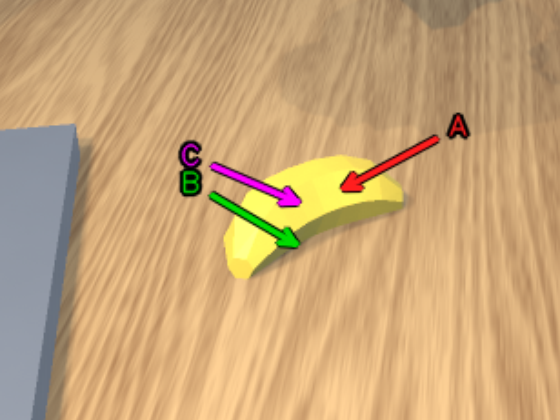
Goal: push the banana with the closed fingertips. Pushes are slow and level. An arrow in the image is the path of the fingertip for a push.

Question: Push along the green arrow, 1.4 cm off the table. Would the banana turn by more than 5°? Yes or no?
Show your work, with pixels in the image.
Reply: The push goes from (212, 195) to (295, 243).
In the image, it goes mostly right.
The center of mass is at (306, 206).
The push's line passes below the center of mass.
Pushing right, below the center of mass, turns it counterclockwise.
Answer: Yes
